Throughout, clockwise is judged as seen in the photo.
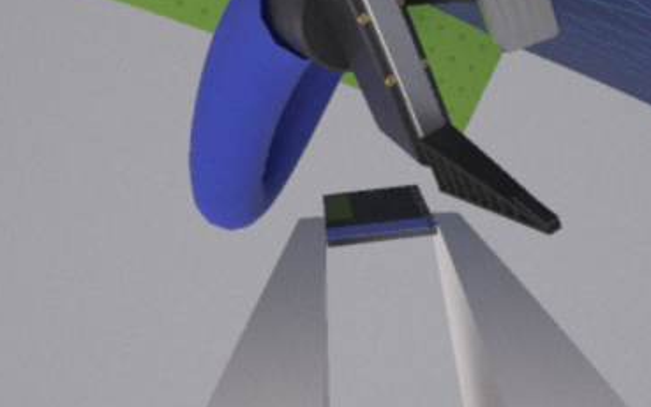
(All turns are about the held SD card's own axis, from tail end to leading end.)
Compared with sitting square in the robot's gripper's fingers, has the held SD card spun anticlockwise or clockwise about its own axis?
Anticlockwise
